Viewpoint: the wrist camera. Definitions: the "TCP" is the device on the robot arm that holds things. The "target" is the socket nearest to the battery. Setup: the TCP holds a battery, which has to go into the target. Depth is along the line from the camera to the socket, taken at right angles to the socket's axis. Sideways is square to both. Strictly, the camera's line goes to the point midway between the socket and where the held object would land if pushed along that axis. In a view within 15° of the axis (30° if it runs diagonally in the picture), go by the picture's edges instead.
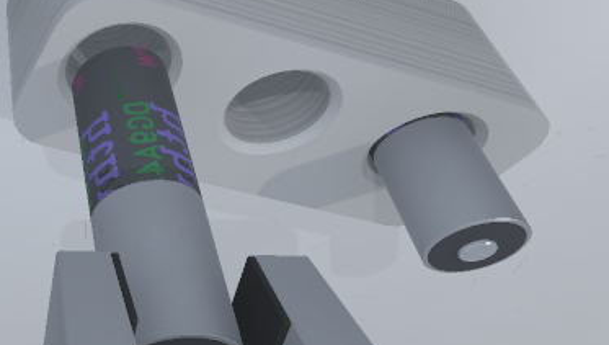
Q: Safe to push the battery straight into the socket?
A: Yes. It's lined up and straight, so slide it straight in.
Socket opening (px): (118, 73)
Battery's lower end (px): (118, 82)
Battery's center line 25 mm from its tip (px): (135, 164)
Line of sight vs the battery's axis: 42°
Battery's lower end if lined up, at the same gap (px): (120, 80)
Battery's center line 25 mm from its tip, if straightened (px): (135, 164)
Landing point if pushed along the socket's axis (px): (117, 75)
